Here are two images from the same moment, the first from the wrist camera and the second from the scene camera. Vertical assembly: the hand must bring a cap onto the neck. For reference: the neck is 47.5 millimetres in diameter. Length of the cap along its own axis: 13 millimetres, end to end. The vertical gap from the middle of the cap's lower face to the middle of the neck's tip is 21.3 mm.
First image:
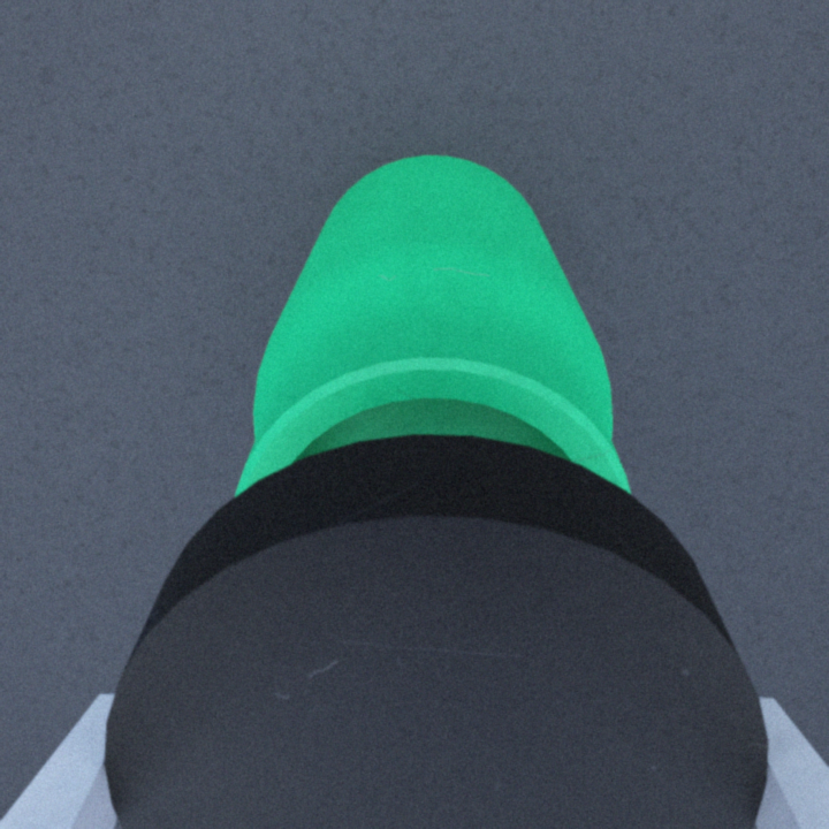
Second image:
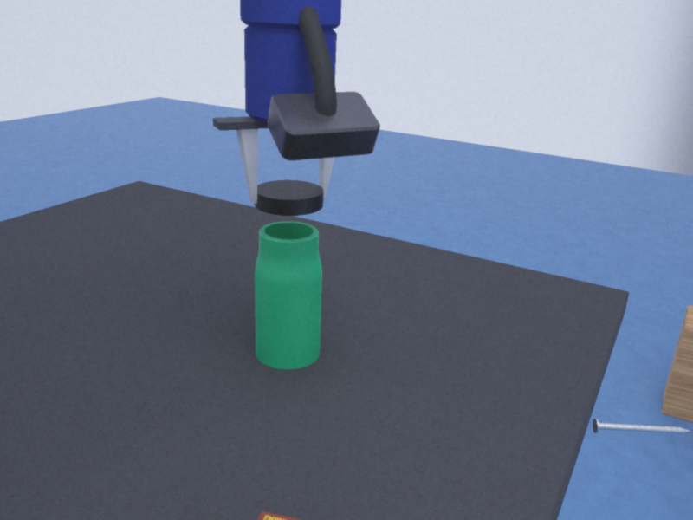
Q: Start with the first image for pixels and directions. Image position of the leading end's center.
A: (433, 683)
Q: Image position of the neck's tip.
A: (432, 548)
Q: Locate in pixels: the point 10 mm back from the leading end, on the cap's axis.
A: (433, 768)
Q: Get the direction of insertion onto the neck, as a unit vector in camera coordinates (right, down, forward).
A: [0.02, -0.43, 0.90]
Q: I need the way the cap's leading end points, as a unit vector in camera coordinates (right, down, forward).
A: [0.02, -0.44, 0.90]
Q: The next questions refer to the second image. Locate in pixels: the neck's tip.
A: (289, 230)
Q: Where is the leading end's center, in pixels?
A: (289, 204)
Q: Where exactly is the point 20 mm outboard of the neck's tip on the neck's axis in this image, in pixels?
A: (289, 206)
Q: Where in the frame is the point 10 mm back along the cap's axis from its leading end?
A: (289, 192)
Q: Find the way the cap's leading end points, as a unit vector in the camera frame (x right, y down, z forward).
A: [-0.04, 0.92, 0.38]
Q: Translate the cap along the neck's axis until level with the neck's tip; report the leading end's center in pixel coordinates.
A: (288, 230)
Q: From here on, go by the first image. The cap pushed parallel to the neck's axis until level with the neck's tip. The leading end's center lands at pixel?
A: (432, 553)
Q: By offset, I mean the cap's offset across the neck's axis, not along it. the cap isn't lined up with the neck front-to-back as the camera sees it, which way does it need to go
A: forward, toward the camera
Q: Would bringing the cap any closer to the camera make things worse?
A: No
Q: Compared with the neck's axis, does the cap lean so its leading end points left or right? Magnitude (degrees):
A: 0°
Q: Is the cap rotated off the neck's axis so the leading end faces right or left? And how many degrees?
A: 0°
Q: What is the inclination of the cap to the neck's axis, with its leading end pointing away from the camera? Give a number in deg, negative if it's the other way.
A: 0
